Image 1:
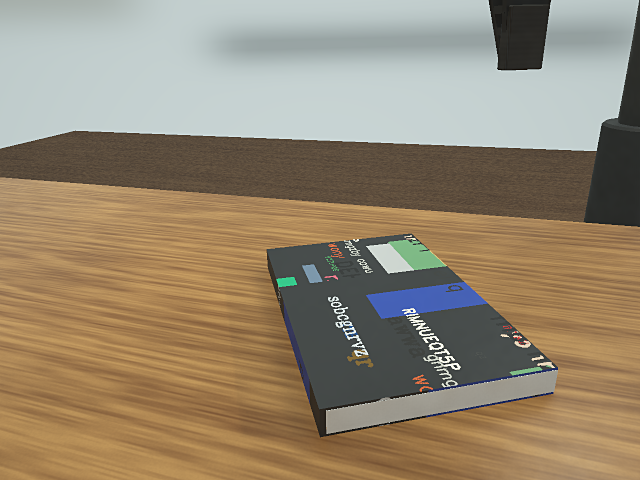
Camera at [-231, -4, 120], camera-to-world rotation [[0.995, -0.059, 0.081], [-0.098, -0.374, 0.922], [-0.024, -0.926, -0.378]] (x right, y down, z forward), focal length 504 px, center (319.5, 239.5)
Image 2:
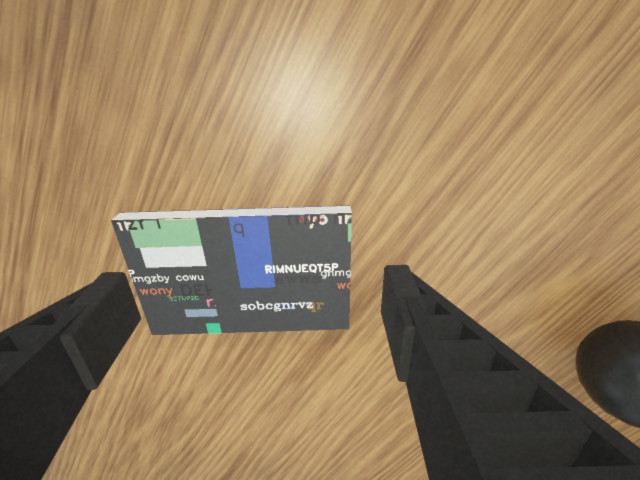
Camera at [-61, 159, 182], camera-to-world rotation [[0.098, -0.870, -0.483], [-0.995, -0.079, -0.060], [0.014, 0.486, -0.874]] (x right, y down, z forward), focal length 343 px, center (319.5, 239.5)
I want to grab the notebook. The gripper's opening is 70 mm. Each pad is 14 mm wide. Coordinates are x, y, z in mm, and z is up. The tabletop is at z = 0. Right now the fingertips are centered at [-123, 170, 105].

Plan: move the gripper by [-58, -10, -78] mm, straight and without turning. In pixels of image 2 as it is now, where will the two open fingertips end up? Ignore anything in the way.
[232, 291] and [356, 288]

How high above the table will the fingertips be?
26 mm

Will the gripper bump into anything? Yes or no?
No
